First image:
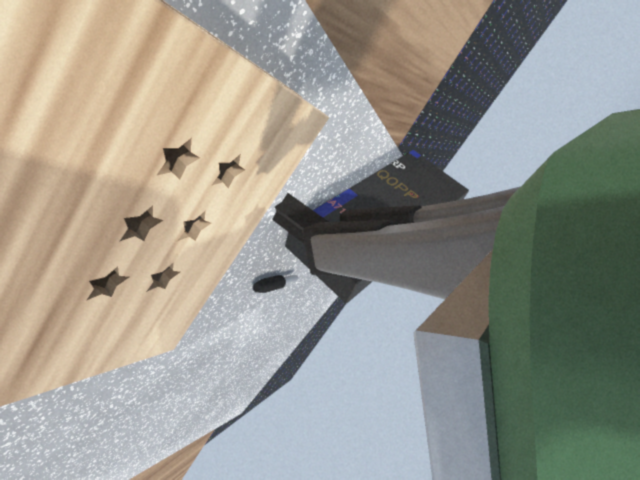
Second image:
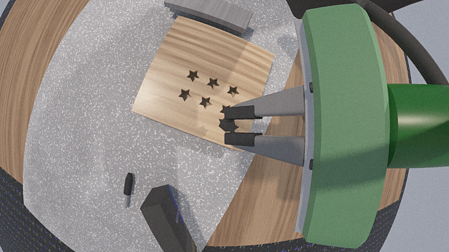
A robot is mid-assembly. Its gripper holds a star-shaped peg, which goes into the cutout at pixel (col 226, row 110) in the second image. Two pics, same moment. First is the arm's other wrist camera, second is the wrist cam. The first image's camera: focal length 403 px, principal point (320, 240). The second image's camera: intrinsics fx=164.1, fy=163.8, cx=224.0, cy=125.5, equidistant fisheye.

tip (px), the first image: (282, 206)
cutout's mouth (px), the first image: (229, 172)
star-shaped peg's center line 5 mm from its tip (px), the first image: (295, 215)
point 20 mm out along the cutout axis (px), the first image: (278, 217)
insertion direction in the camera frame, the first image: [-0.70, -0.63, 0.33]
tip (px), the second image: (223, 122)
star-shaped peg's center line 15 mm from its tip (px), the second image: (227, 125)
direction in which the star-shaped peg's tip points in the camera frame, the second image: [-0.20, -0.13, 0.97]
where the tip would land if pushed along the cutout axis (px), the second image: (220, 122)
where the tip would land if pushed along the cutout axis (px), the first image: (253, 180)
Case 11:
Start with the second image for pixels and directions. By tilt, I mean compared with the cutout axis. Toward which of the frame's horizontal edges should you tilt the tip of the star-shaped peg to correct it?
Toward the bottom edge
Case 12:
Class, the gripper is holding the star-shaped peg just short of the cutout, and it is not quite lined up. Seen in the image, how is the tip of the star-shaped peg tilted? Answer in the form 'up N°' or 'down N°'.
up 7.5°
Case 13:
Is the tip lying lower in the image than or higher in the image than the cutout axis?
lower
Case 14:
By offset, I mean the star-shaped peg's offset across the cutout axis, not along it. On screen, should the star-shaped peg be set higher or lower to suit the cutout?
higher
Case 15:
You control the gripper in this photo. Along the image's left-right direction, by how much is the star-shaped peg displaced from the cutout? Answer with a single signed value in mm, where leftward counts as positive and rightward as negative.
+4.7 mm
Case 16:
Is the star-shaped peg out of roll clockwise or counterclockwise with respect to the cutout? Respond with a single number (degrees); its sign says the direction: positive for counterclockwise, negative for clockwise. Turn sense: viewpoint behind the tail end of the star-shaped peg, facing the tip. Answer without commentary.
+20.4
